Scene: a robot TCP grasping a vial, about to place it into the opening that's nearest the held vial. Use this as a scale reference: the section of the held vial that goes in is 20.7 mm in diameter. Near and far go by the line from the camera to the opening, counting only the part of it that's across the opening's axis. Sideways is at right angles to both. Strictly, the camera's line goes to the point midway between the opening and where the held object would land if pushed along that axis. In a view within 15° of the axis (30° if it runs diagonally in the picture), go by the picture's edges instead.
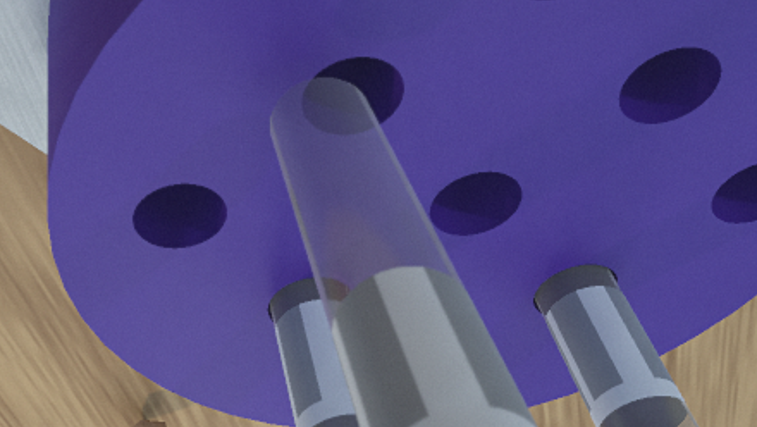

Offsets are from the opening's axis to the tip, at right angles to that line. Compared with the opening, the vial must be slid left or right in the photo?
Right
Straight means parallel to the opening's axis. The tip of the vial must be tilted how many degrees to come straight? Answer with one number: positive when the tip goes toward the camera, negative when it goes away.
+14.0°
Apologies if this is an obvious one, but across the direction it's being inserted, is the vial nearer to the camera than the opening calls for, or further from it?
nearer
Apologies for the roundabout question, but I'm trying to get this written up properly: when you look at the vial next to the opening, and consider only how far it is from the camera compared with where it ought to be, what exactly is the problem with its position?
It's too close to the camera
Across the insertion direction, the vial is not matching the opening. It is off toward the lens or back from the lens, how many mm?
Toward the lens, 7.4 mm.
